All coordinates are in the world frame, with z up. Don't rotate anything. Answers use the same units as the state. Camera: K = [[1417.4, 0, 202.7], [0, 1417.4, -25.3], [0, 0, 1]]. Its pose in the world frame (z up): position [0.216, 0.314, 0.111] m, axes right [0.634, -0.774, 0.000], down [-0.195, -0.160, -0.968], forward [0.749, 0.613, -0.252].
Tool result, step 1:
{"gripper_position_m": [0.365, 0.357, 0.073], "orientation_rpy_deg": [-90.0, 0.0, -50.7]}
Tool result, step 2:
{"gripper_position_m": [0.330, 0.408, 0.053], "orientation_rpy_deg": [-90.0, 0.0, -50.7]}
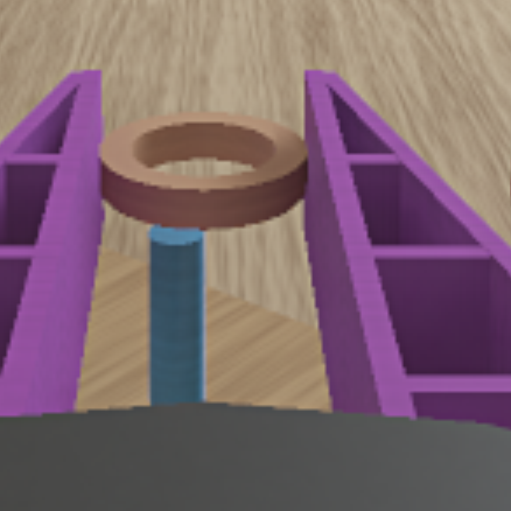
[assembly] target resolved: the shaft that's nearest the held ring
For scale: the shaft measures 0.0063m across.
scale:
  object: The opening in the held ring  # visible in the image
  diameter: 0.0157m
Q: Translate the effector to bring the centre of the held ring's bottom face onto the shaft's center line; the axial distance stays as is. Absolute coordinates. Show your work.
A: Now at [0.330, 0.408, 0.053]
Move by [0.001, 0.005, 0.000]
x: 0.330 + 0.001 = 0.331
y: 0.408 + 0.005 = 0.413
z: 0.053 + 0.000 = 0.053
So: [0.331, 0.413, 0.053]
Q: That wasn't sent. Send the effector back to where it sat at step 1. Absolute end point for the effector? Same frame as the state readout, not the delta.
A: [0.365, 0.357, 0.073]
